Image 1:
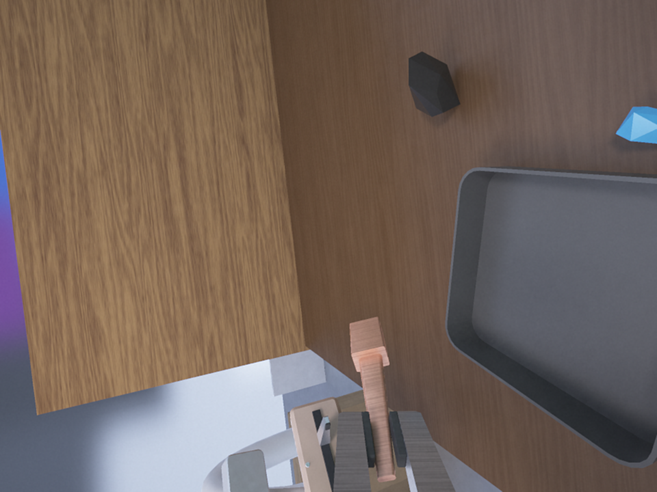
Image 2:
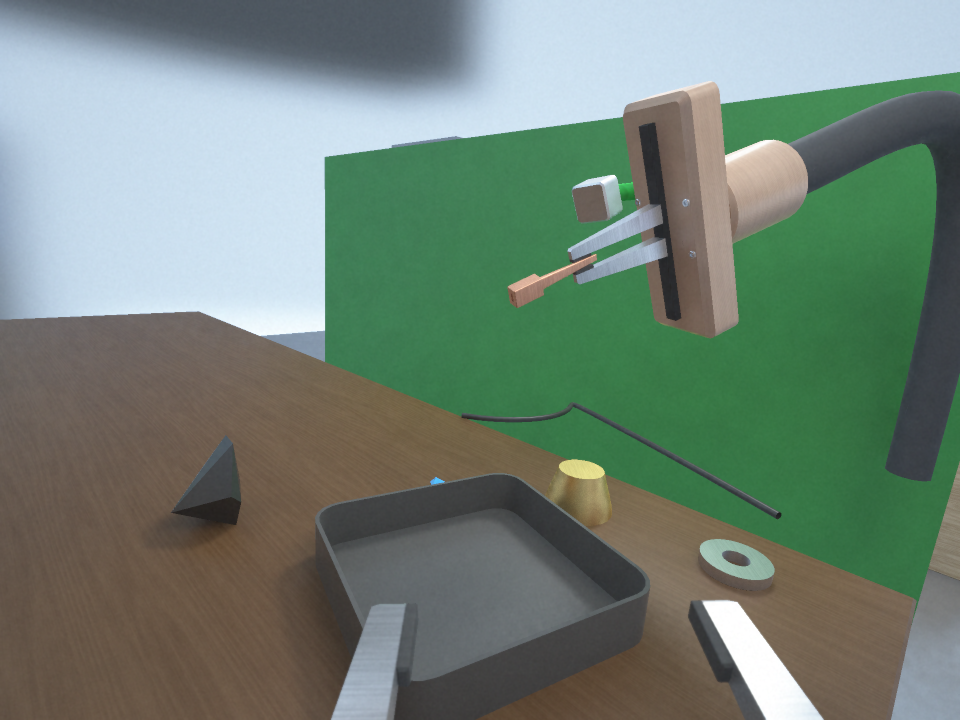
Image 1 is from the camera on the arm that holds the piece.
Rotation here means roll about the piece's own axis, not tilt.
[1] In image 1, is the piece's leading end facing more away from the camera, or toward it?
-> away
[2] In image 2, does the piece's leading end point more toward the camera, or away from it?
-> toward
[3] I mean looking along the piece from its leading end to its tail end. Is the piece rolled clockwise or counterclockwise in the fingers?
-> clockwise
